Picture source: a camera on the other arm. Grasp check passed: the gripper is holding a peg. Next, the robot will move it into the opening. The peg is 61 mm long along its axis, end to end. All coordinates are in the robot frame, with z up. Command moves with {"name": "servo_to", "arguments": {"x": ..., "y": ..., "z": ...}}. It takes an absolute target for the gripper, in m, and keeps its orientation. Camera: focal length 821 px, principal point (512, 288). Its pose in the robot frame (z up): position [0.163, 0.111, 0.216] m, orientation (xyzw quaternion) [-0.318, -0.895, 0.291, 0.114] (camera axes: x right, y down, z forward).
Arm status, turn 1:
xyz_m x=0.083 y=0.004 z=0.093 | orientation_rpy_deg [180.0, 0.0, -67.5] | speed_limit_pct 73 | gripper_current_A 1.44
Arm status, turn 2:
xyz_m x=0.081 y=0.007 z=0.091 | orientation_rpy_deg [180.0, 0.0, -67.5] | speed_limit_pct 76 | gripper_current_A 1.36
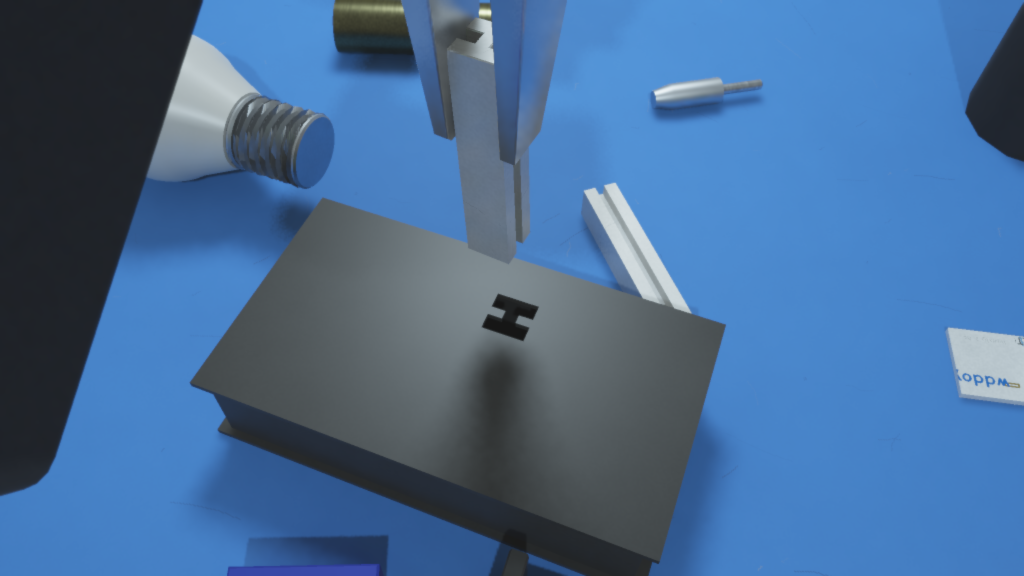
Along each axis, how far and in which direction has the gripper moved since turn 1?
x=-0.002 y=0.003 z=-0.002
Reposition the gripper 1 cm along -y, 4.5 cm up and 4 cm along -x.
{"name": "servo_to", "arguments": {"x": 0.041, "y": -0.003, "z": 0.136}}
